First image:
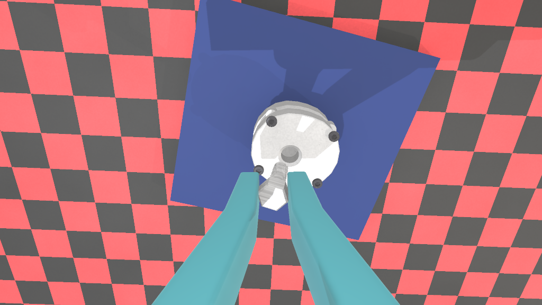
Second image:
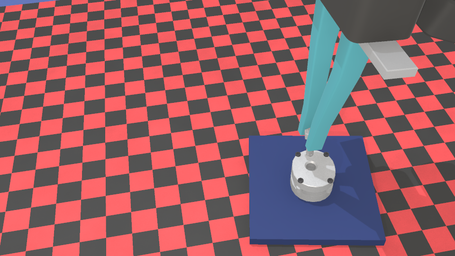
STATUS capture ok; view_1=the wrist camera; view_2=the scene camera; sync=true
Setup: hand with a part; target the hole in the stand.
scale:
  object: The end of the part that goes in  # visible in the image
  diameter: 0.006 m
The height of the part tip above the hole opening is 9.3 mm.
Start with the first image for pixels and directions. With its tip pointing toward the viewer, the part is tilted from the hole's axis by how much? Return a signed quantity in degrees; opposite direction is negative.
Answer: -1

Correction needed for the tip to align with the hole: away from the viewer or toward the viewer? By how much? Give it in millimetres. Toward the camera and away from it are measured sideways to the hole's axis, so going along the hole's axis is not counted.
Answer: Toward, 0.4 mm

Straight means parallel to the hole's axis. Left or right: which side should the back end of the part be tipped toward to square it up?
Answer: Right

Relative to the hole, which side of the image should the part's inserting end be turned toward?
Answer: Left

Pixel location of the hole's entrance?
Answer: (290, 156)

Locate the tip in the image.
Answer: (281, 167)

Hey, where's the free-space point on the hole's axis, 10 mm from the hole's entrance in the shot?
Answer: (291, 166)

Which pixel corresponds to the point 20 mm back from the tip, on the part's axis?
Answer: (273, 193)

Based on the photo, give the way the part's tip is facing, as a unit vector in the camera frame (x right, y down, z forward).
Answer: [0.16, -0.39, 0.91]

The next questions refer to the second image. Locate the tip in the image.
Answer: (309, 154)

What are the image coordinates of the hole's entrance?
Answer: (311, 165)

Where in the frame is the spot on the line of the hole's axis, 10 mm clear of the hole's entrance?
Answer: (312, 157)

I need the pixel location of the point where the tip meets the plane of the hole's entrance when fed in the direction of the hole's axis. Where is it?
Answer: (308, 162)

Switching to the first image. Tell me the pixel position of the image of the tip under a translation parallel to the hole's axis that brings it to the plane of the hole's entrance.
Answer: (280, 157)

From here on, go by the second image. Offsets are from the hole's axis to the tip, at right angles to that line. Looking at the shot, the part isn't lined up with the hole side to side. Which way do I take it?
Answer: Right

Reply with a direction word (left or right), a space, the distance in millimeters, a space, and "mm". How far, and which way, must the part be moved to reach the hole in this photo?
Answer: right 2.5 mm
